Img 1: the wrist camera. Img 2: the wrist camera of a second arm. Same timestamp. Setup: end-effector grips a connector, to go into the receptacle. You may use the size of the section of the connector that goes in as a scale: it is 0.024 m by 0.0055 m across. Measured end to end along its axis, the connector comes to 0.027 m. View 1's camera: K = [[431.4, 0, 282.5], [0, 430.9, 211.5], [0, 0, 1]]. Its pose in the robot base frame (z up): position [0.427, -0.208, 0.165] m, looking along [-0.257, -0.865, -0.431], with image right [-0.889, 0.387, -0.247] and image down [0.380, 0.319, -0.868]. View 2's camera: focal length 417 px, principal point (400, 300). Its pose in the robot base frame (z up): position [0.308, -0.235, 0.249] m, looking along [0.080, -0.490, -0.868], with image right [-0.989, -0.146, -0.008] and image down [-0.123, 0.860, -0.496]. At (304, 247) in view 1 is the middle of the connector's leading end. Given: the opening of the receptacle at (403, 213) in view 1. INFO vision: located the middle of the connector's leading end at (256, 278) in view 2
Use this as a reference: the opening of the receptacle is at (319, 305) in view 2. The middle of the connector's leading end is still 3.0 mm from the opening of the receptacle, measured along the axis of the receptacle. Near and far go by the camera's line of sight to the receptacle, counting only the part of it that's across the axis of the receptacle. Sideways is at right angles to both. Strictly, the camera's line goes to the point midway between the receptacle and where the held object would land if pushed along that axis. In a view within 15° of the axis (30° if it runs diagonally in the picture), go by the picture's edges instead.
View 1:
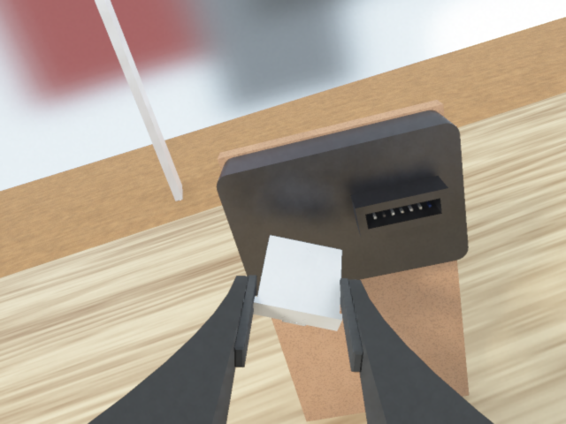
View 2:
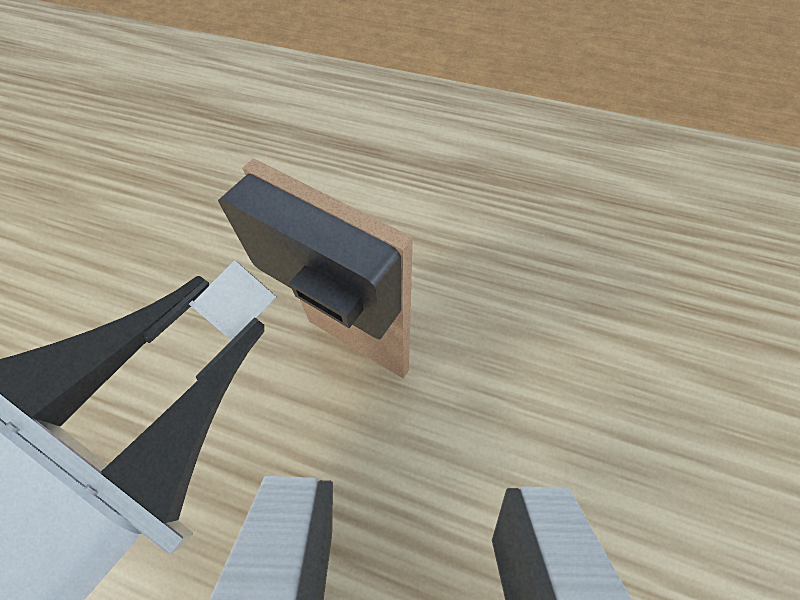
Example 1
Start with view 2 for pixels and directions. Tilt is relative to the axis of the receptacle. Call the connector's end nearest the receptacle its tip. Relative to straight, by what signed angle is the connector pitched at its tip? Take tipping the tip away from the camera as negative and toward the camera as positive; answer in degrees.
+17°

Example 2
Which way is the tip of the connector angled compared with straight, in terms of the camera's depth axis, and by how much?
Toward the camera, 17°

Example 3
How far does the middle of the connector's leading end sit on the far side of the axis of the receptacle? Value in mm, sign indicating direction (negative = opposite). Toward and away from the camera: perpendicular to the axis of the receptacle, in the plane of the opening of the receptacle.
19.8

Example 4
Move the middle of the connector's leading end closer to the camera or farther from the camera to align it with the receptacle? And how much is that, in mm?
19.8 mm closer

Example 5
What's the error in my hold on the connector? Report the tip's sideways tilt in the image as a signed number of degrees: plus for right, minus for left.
2°

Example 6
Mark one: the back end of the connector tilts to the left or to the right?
left

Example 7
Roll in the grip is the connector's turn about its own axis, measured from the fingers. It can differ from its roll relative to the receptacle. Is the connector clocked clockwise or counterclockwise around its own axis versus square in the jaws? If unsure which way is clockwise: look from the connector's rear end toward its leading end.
clockwise

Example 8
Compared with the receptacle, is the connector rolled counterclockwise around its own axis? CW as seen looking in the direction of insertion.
no

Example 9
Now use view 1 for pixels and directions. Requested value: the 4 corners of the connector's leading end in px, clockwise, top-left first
(270, 234), (341, 249), (337, 259), (267, 245)

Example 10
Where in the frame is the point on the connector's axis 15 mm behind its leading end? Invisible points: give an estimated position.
(300, 283)

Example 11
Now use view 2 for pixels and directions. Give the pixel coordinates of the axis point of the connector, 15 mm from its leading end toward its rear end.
(233, 303)

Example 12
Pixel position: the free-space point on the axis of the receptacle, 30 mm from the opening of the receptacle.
(272, 361)

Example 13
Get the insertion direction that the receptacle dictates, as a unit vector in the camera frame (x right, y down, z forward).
[0.54, -0.73, 0.41]

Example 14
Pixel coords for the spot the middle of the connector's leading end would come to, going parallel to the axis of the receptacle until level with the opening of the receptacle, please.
(261, 273)

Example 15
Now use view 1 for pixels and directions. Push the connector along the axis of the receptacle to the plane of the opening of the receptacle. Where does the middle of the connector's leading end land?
(304, 242)

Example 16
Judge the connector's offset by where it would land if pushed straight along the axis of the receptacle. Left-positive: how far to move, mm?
-34.0 mm

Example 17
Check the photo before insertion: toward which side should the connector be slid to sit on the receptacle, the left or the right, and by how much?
The right, 34.0 mm
